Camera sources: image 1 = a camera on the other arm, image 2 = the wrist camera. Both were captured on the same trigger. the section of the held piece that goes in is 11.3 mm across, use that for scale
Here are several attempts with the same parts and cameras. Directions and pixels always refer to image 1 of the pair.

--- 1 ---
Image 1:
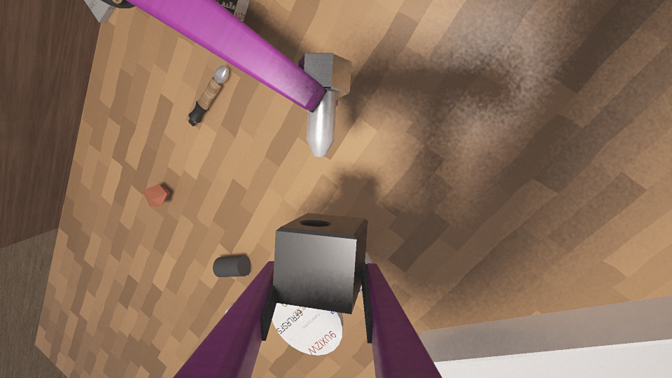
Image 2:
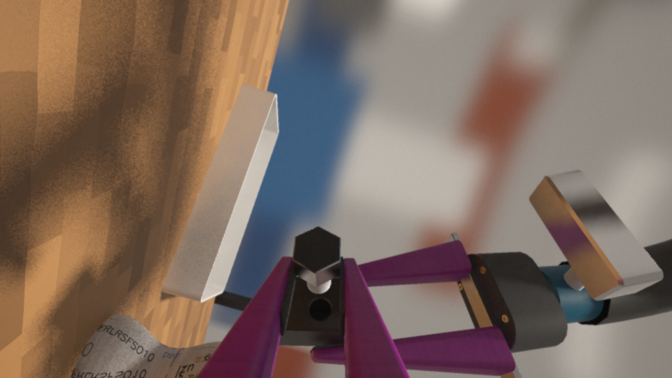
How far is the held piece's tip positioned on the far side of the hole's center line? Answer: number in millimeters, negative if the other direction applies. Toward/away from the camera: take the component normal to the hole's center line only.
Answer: 0.0
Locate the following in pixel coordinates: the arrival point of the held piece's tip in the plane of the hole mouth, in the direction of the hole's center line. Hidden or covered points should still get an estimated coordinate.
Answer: [315, 223]
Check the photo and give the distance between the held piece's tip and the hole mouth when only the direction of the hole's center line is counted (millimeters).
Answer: 27.4 mm

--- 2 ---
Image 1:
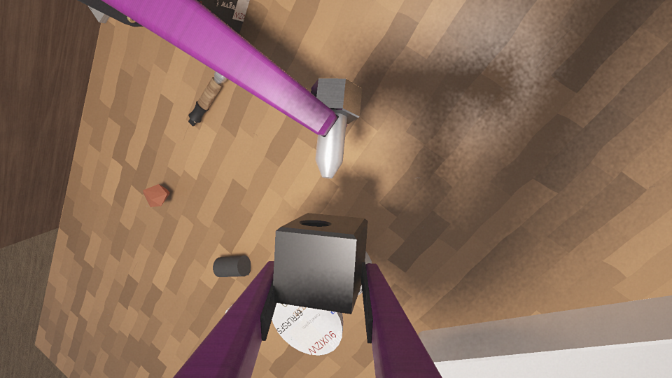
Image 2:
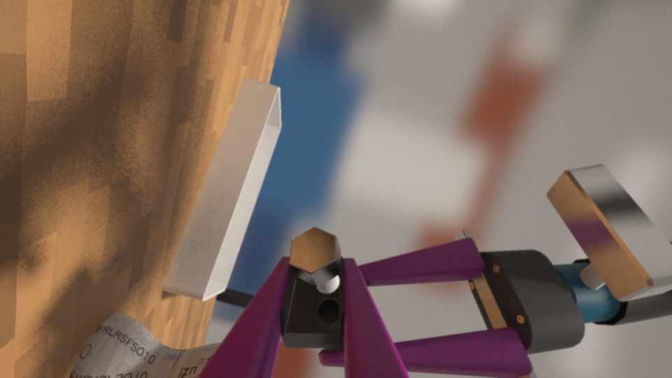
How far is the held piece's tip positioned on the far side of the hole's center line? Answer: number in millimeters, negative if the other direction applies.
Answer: -1.1
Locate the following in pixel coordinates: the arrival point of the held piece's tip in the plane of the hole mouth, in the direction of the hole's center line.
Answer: [324, 224]
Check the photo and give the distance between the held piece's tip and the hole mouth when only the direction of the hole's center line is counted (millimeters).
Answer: 19.2 mm
